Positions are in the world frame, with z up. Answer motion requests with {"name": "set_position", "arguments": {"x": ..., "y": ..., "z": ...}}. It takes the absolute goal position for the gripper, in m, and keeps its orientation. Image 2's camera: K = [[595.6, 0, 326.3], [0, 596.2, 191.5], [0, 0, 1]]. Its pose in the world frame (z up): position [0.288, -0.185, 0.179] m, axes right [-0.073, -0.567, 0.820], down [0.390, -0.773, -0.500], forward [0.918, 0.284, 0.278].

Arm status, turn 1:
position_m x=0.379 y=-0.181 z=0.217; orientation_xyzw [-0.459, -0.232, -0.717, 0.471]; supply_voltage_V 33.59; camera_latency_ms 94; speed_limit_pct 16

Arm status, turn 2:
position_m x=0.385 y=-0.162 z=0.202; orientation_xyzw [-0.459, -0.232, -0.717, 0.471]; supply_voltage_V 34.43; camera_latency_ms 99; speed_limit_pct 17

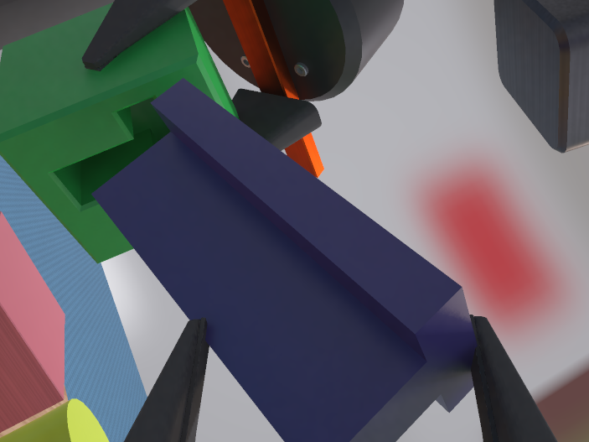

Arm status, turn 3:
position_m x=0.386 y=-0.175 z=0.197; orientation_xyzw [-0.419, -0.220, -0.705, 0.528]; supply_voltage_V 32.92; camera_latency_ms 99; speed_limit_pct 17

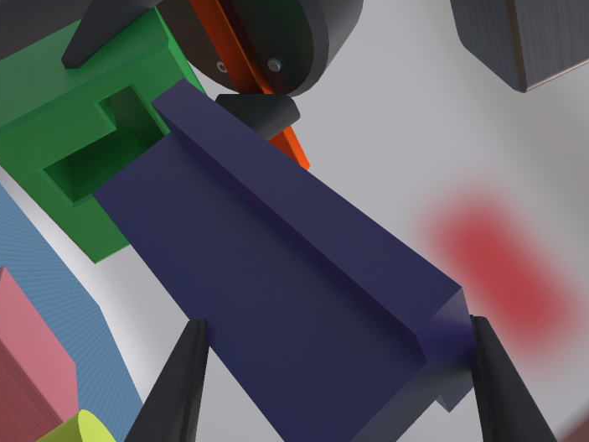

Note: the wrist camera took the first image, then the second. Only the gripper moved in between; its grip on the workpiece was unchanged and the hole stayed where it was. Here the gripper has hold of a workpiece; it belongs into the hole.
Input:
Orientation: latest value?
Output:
[-0.419, -0.220, -0.705, 0.528]
